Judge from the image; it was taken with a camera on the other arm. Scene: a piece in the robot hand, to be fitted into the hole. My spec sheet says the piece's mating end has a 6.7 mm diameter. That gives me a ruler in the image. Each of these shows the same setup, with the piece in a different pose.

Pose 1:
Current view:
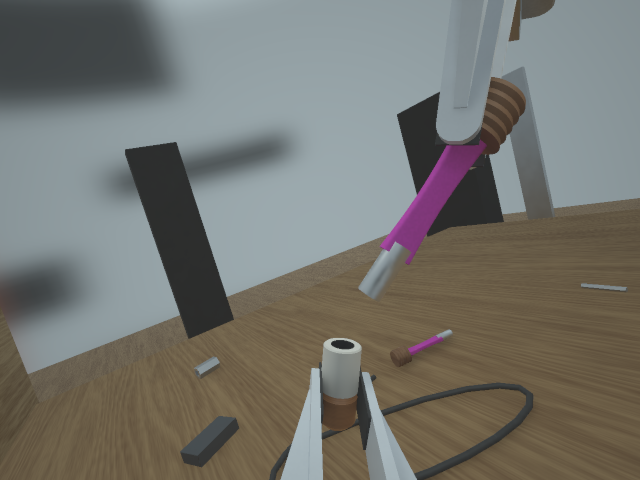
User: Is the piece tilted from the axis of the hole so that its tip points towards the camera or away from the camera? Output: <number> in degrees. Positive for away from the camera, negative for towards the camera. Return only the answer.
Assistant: -7
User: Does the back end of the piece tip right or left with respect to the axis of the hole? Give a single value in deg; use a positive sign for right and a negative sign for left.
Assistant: 28
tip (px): [368, 295]
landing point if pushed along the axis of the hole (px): [363, 356]
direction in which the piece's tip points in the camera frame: [-0.54, 0.84, 0.03]

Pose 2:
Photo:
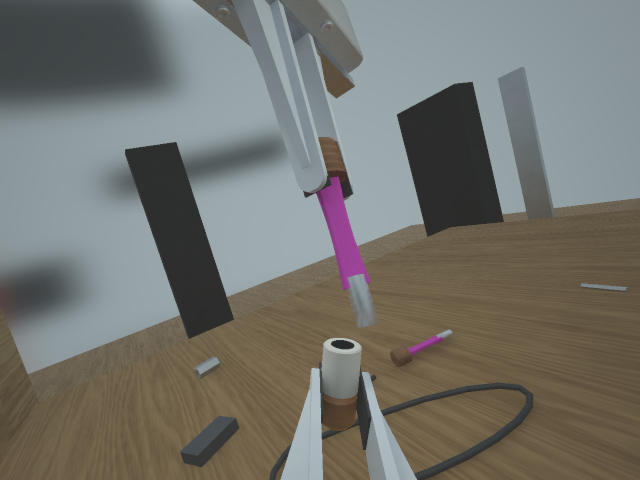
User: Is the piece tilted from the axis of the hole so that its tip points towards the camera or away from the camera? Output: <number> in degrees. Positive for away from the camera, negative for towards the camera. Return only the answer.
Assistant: -17
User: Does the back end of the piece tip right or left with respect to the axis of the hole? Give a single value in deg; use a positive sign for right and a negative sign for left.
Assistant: -22
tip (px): [368, 325]
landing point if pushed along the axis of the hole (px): [367, 339]
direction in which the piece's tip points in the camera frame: [0.26, 0.94, -0.23]

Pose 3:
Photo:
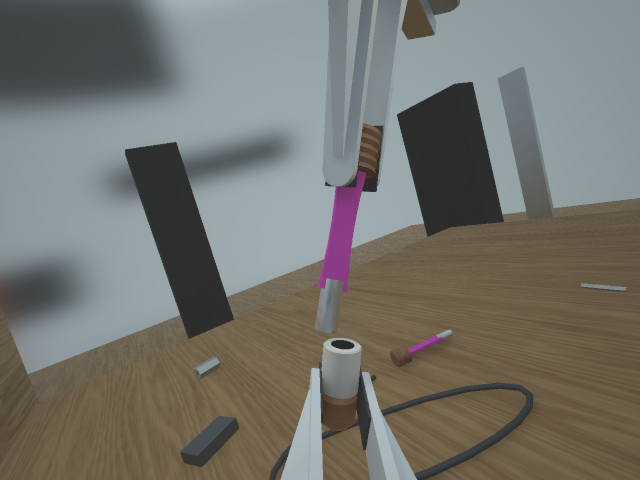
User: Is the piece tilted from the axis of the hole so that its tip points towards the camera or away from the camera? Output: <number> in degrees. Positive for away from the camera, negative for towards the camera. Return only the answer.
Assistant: -10
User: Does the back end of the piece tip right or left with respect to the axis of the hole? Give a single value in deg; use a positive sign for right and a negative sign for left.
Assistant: 5
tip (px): [325, 330]
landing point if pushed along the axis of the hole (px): [324, 339]
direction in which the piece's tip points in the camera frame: [-0.17, 0.98, -0.07]

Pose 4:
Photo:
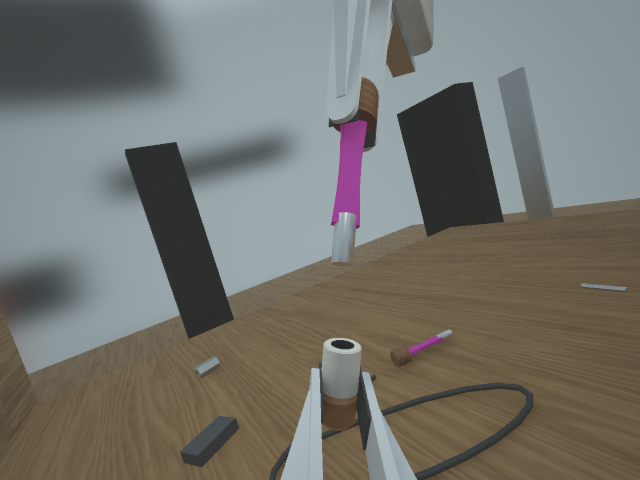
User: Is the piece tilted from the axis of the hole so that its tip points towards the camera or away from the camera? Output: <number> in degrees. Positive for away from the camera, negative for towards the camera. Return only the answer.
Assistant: -21
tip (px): [342, 264]
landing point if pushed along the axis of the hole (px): [336, 337]
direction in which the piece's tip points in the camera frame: [-0.10, 0.96, -0.26]

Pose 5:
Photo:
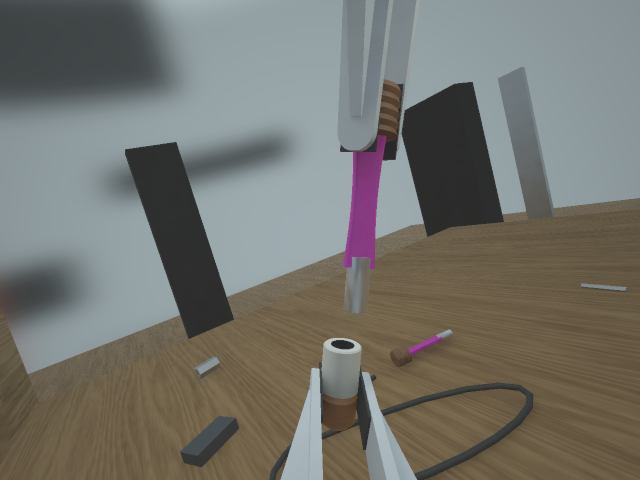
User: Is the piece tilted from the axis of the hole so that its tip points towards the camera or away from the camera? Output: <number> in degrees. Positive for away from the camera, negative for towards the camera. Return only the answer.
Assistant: -2
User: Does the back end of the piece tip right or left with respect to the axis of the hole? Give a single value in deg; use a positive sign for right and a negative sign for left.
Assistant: 0
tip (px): [355, 310]
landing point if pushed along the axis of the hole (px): [352, 347]
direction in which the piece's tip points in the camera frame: [-0.08, 1.00, 0.06]
